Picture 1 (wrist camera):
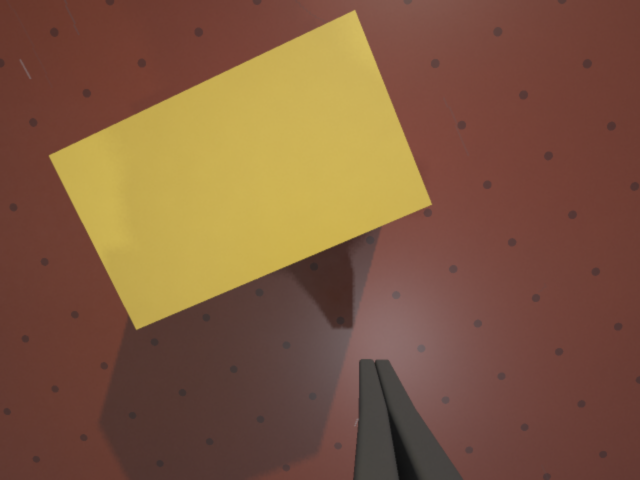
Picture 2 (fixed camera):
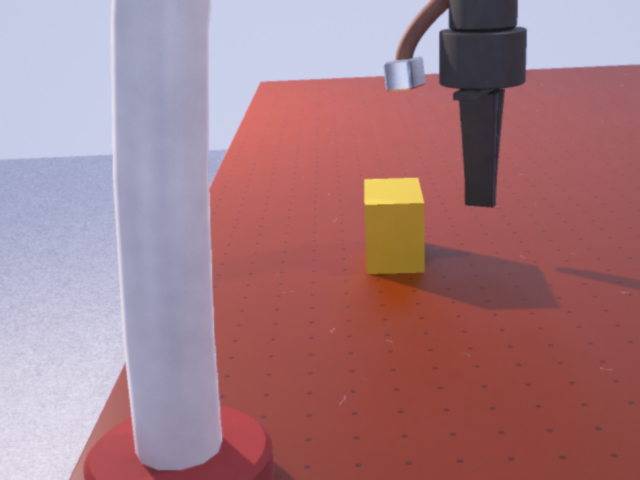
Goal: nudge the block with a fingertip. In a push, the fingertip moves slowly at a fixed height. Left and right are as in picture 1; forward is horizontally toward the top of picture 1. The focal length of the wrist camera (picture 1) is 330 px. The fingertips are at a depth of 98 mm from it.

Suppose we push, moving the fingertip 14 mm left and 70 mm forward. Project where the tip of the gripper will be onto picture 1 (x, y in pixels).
(329, 159)

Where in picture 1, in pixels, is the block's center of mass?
(263, 186)

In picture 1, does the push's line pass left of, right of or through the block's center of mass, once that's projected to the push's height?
Right of it

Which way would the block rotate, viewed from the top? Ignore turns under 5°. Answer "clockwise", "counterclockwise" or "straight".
counterclockwise
